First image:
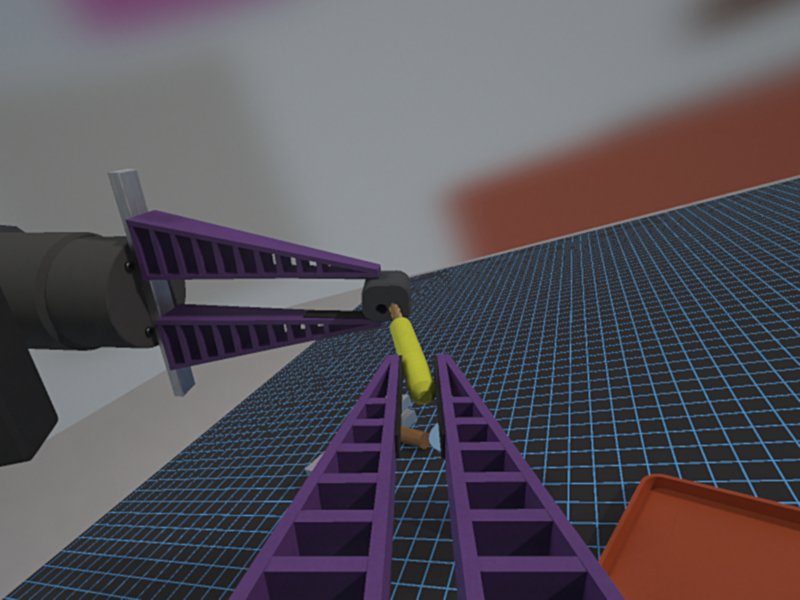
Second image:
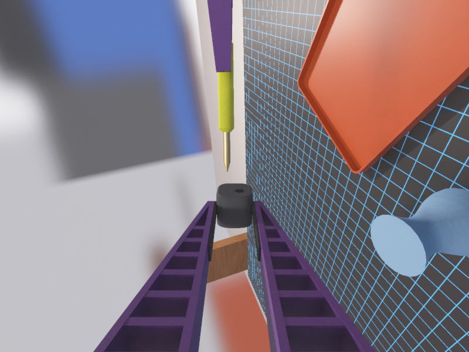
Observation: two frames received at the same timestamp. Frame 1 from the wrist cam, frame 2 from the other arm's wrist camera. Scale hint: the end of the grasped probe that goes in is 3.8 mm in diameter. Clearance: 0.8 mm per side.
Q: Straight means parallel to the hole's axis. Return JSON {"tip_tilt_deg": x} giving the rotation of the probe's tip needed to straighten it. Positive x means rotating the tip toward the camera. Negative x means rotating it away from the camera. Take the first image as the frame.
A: {"tip_tilt_deg": 2}
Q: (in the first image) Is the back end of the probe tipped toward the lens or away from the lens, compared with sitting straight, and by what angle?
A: Toward the lens, 2°
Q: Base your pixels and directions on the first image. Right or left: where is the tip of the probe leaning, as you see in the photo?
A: left
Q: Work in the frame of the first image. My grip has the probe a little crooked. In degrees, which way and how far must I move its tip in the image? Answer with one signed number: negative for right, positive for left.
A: -10°
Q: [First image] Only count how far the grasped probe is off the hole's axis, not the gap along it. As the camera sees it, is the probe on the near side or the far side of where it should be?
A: the near side
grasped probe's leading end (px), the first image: x=392, y=303
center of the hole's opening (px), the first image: x=381, y=309
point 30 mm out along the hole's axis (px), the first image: x=376, y=342
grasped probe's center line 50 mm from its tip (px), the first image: x=413, y=364
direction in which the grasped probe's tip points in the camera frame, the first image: [-0.15, -0.38, 0.91]
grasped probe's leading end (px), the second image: x=227, y=172
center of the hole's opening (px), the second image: x=239, y=190
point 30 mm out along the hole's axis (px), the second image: x=240, y=133
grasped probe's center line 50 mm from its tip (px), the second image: x=225, y=75
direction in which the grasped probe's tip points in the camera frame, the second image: [0.01, 0.99, 0.12]
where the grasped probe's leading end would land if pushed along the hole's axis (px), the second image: x=227, y=187
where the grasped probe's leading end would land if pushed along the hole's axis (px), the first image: x=393, y=295
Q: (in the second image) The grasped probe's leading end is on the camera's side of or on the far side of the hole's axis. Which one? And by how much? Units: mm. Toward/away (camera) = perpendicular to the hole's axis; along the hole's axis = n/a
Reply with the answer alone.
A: far side, 5.6 mm
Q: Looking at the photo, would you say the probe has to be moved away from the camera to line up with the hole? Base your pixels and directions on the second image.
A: No
